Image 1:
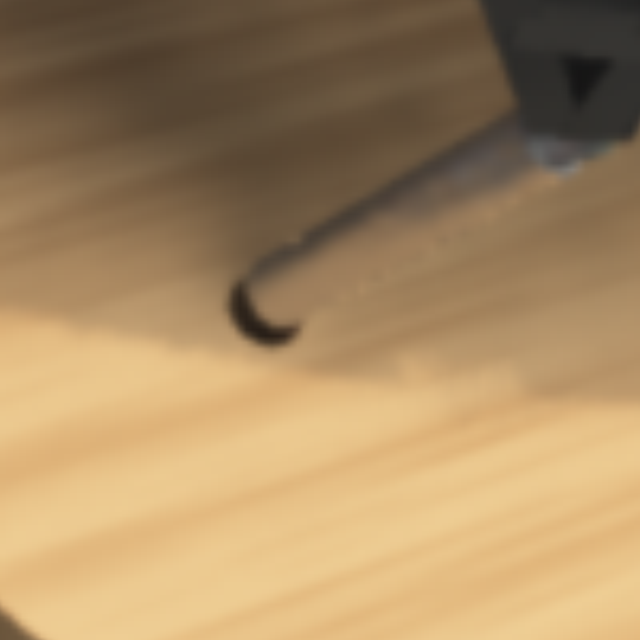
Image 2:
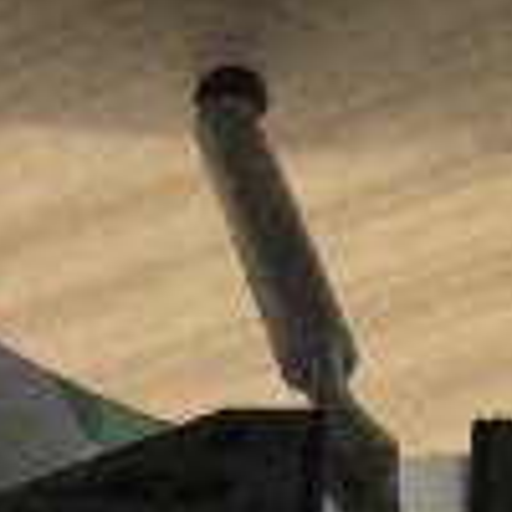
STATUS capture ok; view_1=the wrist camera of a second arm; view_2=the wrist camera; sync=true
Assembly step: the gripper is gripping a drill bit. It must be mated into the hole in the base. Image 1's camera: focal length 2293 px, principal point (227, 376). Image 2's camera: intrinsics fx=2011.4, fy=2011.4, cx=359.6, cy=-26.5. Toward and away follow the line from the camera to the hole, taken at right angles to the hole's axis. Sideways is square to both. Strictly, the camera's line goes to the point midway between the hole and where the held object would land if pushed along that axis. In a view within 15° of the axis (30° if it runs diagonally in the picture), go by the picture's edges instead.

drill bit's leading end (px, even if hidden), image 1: (273, 294)
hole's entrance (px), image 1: (266, 310)
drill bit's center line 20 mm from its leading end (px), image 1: (480, 176)
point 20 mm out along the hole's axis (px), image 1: (388, 160)
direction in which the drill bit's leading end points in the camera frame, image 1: [-0.55, 0.30, 0.78]
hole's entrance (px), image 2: (232, 98)
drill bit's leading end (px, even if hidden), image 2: (223, 119)
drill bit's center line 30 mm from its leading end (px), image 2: (338, 409)
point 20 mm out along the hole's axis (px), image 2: (219, 261)
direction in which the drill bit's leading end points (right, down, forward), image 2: [-0.27, -0.48, 0.84]
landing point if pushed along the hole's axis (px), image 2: (225, 100)
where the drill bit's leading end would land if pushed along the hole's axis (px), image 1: (259, 312)

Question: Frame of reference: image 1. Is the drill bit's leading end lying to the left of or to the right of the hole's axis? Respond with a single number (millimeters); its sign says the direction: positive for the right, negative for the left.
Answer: 0

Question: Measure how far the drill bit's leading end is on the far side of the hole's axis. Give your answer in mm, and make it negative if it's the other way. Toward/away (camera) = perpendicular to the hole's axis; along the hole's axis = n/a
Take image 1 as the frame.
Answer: 0

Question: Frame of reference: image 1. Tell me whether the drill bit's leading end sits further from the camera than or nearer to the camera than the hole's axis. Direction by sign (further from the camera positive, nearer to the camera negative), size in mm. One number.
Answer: 0

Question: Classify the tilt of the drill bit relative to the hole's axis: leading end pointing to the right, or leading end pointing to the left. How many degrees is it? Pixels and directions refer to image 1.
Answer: left, 14°

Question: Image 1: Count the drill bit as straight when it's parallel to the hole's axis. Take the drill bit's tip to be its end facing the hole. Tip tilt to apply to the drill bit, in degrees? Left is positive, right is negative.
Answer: -14°
